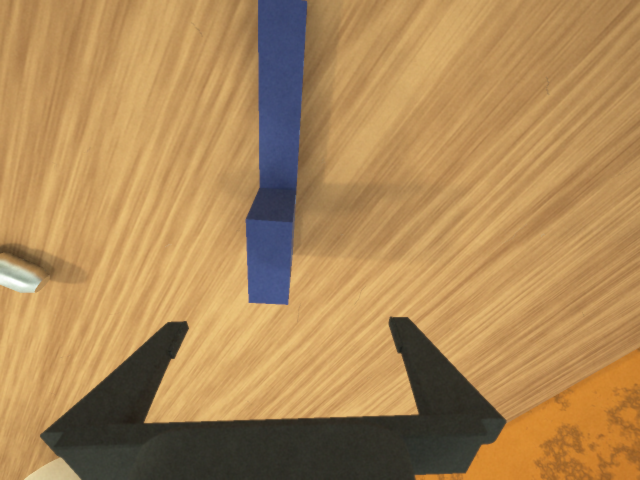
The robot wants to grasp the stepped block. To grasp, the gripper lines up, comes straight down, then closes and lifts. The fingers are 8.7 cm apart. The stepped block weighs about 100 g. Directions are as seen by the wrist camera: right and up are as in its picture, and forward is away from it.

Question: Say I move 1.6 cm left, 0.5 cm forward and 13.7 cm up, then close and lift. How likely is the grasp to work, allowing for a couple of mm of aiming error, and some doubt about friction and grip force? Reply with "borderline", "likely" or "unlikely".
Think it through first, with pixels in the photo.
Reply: Open fingertips: (158, 16) and (351, 18)
Their height above the table: 3.5 cm
Way in: clear.
Between the pads: nothing. They close 2.5 cm short of it.
Answer: unlikely

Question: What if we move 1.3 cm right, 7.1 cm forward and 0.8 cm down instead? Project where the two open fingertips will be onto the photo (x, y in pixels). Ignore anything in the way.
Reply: (255, 306) and (383, 303)
